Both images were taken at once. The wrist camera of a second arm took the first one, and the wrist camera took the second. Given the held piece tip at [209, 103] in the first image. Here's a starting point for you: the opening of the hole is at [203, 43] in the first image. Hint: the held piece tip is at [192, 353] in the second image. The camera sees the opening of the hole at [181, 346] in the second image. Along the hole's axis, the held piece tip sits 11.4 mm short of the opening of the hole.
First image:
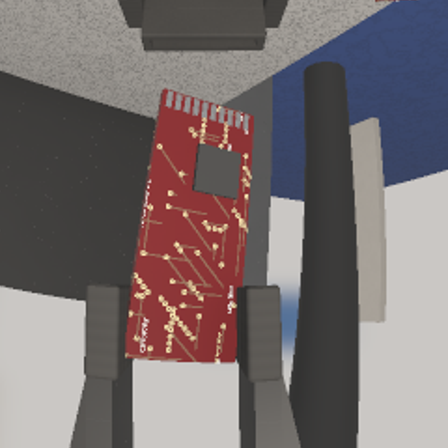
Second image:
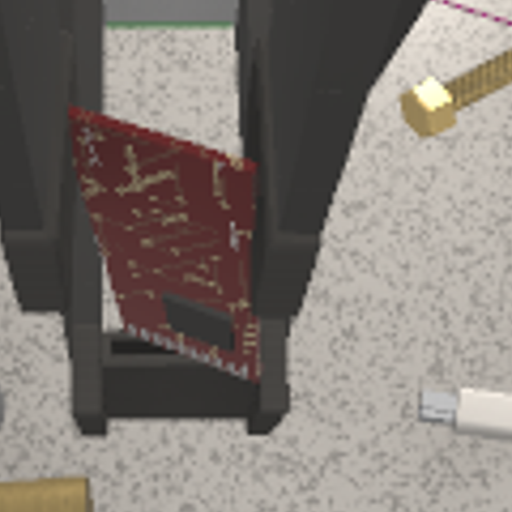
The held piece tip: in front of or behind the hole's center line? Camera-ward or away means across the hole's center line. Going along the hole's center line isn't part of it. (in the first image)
behind
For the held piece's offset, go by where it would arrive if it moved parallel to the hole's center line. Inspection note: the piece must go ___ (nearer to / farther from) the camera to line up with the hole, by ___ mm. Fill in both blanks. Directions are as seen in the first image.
Nearer to, 6 mm
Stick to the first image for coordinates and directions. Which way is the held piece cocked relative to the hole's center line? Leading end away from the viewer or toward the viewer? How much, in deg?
away, 2 degrees
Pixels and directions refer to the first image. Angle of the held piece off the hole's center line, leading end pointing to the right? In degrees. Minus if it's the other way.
6
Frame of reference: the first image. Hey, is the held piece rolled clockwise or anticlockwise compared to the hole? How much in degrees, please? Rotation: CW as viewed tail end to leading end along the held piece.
clockwise, 26 degrees
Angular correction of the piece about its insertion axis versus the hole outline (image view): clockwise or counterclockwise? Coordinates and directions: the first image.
counterclockwise
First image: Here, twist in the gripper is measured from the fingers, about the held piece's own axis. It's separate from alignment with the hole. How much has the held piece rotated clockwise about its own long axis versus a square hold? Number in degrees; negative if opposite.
24
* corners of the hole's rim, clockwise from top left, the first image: [150, 40], [257, 39], [255, 47], [151, 47]
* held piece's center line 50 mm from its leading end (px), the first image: [181, 347]
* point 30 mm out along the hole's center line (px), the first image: [204, 182]
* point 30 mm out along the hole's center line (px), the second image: [187, 258]
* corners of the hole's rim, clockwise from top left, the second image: [111, 339], [250, 338], [251, 354], [111, 355]
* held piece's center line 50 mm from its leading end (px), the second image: [157, 151]
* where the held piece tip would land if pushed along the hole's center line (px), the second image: [189, 380]
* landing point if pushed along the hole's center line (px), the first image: [208, 57]
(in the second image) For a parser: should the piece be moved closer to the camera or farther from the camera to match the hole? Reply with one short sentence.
It should be moved farther from the camera.
